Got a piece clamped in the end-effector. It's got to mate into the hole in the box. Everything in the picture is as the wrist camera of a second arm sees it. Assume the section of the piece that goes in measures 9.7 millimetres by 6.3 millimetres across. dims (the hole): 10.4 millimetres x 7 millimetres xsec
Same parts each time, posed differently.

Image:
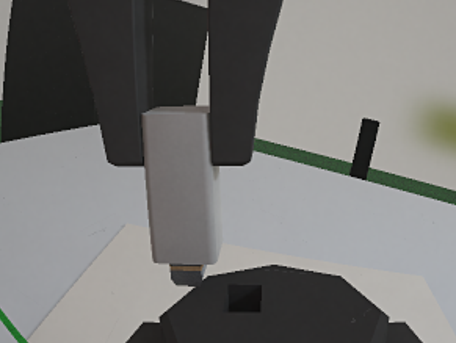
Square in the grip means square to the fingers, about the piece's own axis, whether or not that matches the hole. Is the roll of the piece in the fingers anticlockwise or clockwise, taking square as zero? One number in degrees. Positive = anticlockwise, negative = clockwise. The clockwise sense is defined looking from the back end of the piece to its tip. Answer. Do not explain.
0
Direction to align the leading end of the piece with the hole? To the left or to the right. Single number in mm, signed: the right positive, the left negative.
10.2
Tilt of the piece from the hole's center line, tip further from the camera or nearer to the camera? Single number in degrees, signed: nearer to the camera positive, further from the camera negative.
0

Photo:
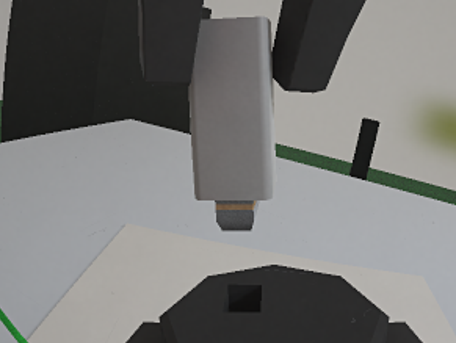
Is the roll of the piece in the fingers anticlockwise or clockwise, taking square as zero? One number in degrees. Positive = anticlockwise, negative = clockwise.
-26
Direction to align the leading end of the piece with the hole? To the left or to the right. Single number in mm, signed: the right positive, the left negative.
0.3

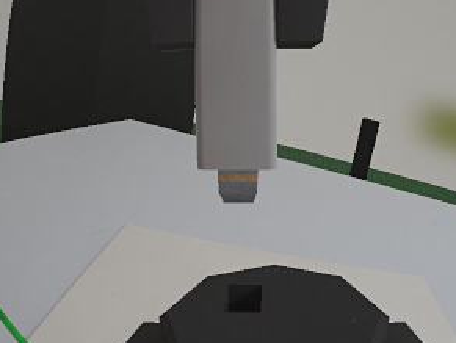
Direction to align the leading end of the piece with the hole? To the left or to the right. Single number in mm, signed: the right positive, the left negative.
0.0
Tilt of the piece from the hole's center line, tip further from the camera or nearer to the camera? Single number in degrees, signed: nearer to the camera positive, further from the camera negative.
0

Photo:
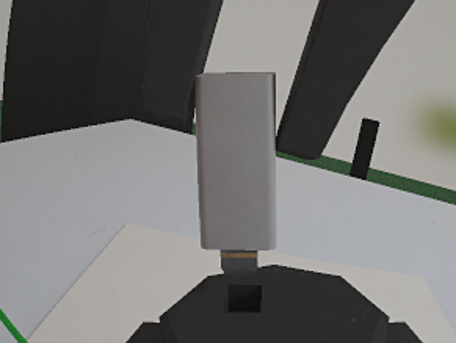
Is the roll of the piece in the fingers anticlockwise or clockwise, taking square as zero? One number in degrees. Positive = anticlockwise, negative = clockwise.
-1
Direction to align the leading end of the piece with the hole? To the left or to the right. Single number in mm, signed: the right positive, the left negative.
0.1
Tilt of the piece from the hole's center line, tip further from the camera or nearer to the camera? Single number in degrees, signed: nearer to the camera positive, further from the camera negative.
0

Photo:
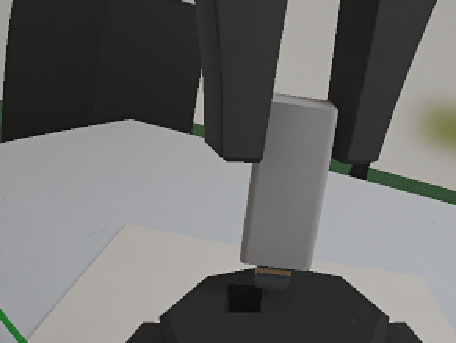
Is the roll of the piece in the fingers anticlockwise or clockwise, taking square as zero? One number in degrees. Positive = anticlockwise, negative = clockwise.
-24
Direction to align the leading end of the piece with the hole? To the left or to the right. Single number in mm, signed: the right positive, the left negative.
-5.3
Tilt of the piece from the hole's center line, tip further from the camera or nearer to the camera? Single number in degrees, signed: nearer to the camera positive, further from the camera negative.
-2
